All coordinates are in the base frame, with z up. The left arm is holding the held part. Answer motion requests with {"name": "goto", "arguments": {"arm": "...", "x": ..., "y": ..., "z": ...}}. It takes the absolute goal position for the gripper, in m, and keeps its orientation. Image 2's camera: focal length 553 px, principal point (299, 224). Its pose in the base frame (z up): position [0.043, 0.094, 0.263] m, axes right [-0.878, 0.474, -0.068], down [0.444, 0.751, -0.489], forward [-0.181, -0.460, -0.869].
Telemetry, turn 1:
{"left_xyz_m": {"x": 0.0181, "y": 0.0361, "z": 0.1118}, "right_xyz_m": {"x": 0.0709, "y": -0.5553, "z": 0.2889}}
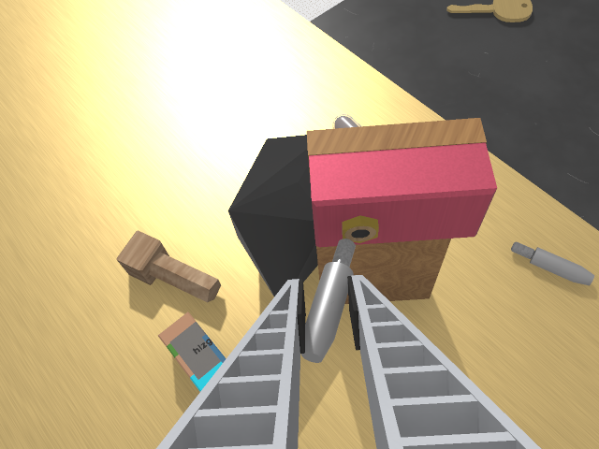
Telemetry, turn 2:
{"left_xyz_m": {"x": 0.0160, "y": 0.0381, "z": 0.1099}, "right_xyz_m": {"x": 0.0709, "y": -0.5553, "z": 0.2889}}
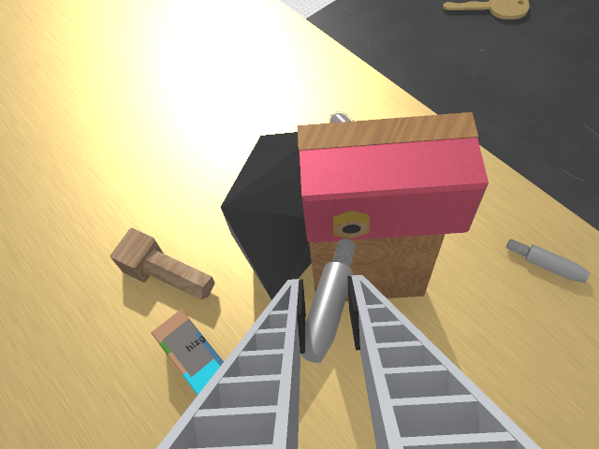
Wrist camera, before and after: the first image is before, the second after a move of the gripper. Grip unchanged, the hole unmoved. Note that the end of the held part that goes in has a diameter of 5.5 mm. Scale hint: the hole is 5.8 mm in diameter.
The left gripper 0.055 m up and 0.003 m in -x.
{"name": "goto", "arguments": {"arm": "left", "x": 0.0130, "y": 0.0381, "z": 0.1649}}
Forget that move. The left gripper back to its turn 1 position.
{"name": "goto", "arguments": {"arm": "left", "x": 0.0181, "y": 0.0361, "z": 0.1118}}
